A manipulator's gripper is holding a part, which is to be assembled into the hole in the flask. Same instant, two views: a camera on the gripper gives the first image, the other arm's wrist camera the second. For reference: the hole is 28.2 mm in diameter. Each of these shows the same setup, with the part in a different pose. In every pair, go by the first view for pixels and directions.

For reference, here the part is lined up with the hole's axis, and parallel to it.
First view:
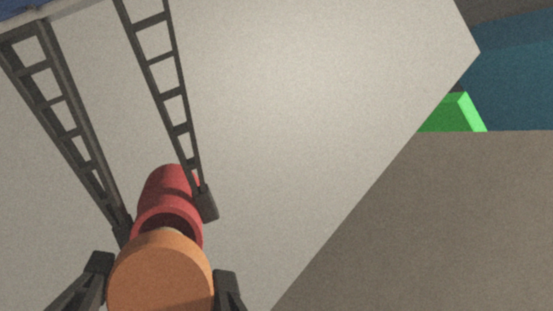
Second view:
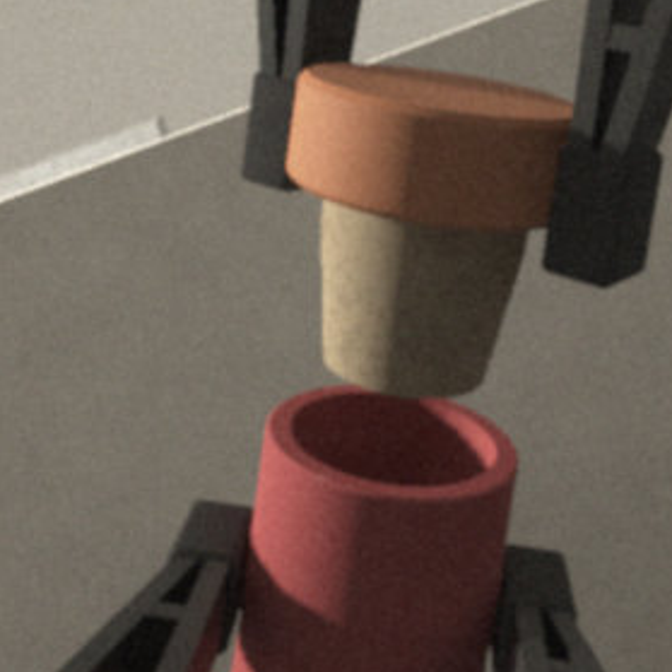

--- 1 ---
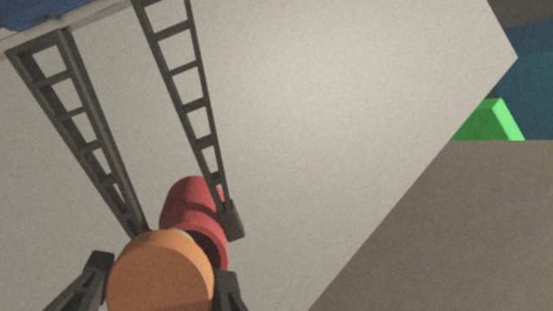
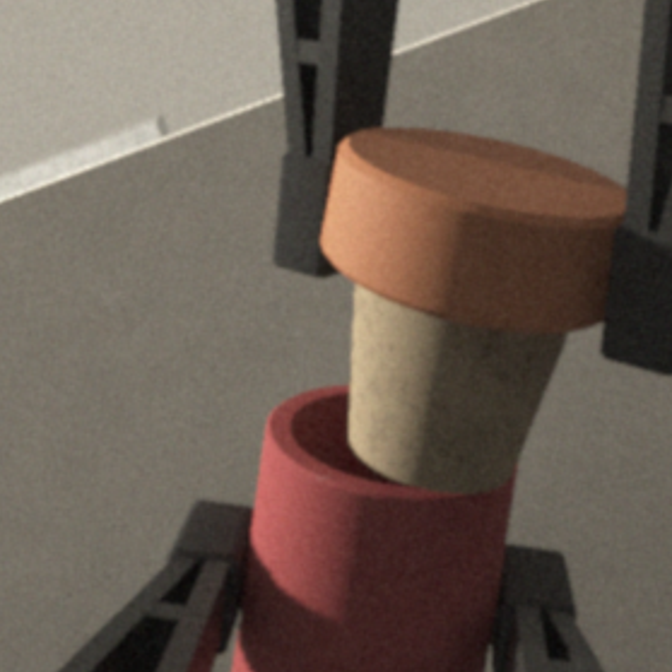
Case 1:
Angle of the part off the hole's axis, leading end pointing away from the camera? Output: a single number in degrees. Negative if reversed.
0
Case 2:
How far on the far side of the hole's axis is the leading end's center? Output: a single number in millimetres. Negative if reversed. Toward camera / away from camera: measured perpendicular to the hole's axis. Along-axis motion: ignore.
-3.2
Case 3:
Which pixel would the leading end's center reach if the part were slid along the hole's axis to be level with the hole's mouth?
(173, 251)

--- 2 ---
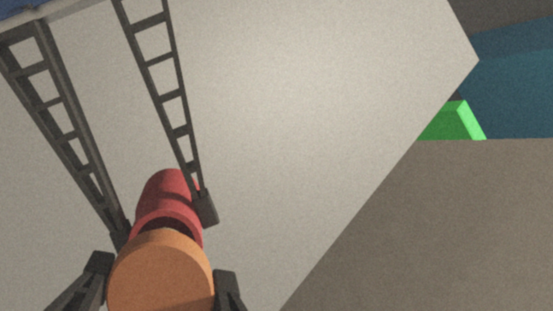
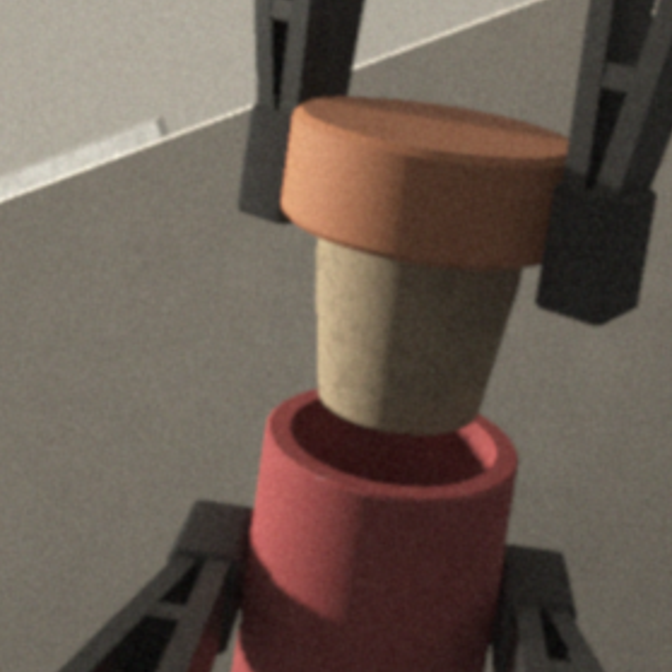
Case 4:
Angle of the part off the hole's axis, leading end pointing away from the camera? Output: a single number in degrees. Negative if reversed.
0
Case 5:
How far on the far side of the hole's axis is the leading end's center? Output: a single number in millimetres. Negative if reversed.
0.2
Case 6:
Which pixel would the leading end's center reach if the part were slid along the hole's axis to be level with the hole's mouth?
(165, 247)

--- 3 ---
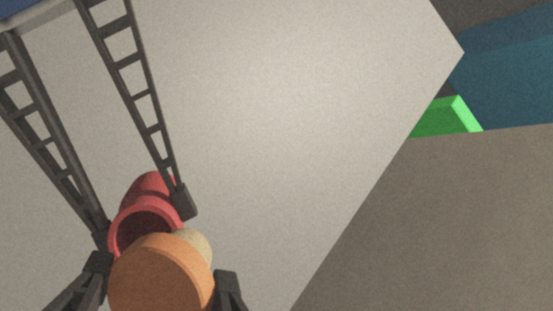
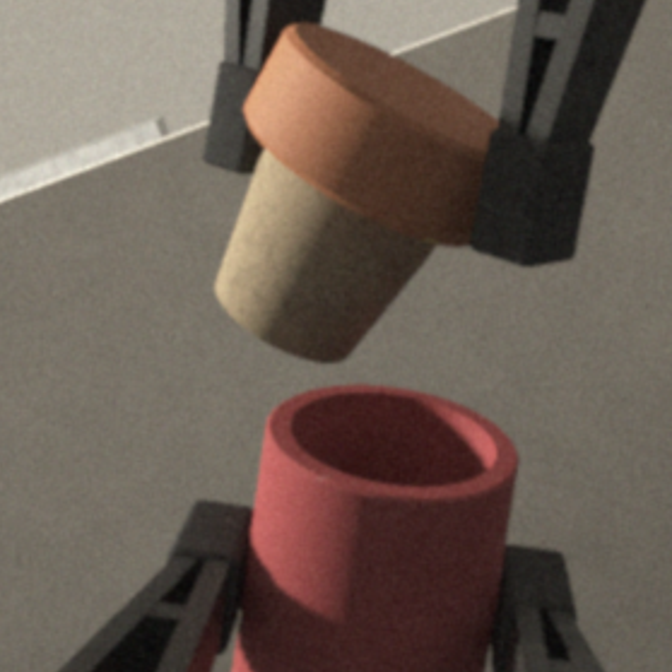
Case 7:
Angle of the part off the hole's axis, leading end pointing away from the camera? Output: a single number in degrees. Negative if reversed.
-10
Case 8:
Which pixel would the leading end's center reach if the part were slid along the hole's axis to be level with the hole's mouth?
(187, 243)

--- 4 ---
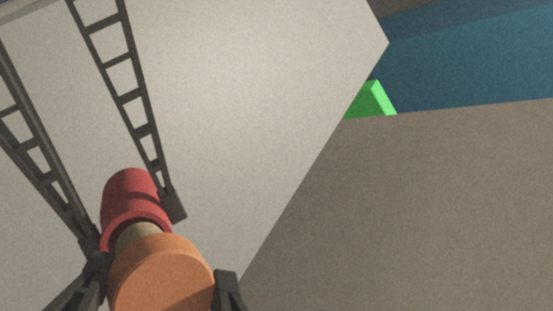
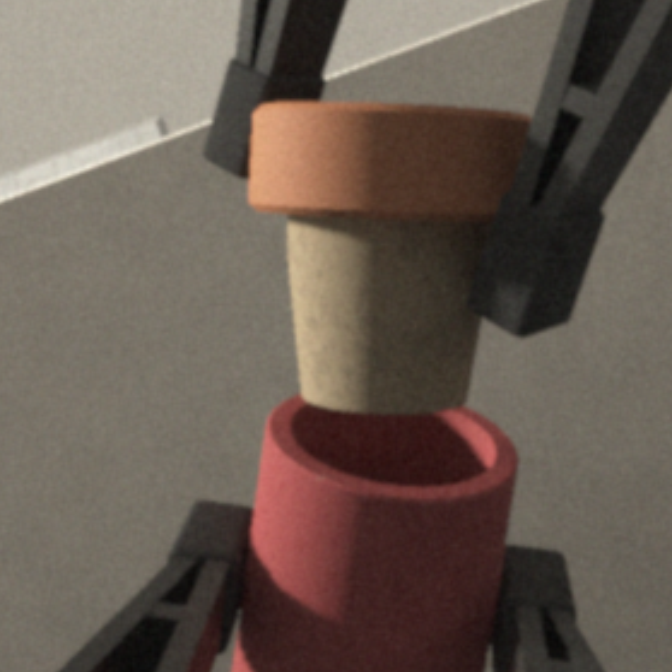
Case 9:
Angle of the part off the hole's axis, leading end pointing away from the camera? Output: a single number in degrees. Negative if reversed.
-10
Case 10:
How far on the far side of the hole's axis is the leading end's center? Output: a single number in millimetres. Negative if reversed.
-3.4
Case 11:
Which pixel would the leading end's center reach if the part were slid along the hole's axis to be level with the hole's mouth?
(139, 240)

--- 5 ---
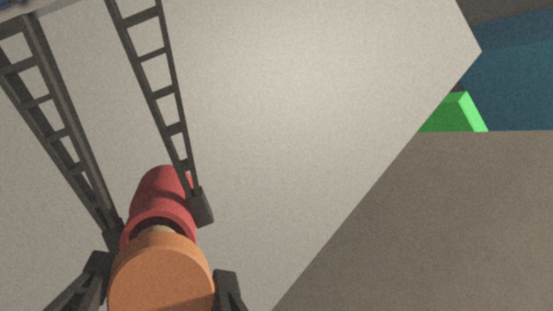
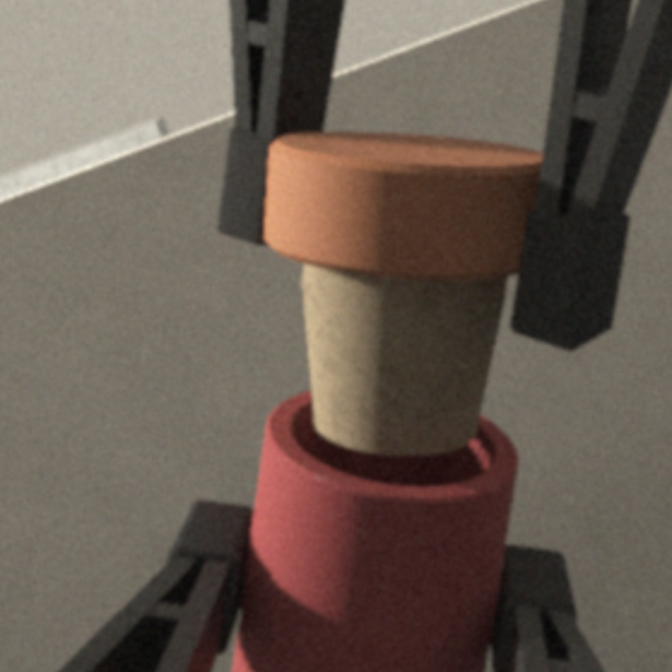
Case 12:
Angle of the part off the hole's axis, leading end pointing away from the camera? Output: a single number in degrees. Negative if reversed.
-1
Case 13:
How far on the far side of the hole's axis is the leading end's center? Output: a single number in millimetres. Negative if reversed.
0.2
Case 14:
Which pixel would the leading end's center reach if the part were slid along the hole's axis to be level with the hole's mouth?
(157, 248)
